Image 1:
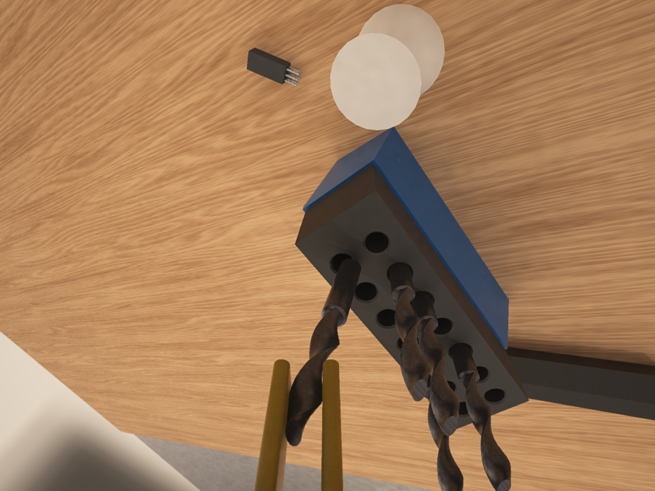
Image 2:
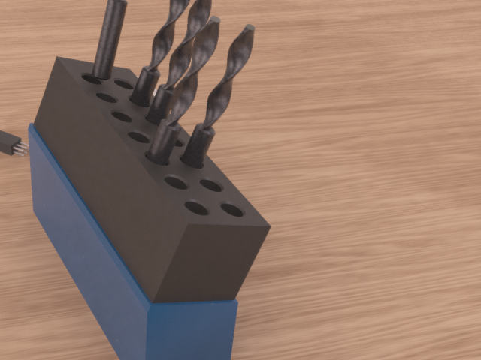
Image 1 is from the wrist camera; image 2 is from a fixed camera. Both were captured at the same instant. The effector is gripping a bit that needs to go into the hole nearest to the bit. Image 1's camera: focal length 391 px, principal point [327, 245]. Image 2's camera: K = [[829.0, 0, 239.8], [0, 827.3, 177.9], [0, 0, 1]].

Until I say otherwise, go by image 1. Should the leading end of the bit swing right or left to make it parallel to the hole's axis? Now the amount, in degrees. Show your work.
Leading end at [350, 267]
50 mm back along its center line: [330, 327]
If it were straight, that would be at [347, 335]
The difference has a component of 18.1 px left
At about 2.67 px/mm, that's 18.1 / 2.67 = 6.8 mm
Its tail end leans asin(6.8 / 50) = 8° that way, so its leading end points right
=> Left, 8 degrees

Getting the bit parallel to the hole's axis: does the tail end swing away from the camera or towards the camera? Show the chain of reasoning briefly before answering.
If it were straight, the bit would be seen about 31° from end-on
It's seen about 28° from end-on
Its tail end leans 31 - 28 = 3° towards the camera, so its leading end points away from the camera
=> Away

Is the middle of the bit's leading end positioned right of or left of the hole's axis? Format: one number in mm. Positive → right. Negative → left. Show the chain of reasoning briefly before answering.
Leading end at [350, 267], hole at [342, 264]
Gap along the axis ≈ 2.5 mm
Pushed straight in, it lands at [351, 264]
Its miss has a component of 8.5 px right
Scale that way ≈ 2.03 px/mm
Offset = 8.5 / 2.03 = 4.2 mm
=> +4.2
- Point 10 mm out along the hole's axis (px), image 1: [341, 275]
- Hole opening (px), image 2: [92, 78]
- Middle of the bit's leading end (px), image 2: [100, 77]
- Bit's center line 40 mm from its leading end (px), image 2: [116, 5]
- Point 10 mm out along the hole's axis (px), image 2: [98, 62]
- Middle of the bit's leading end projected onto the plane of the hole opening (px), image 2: [99, 81]
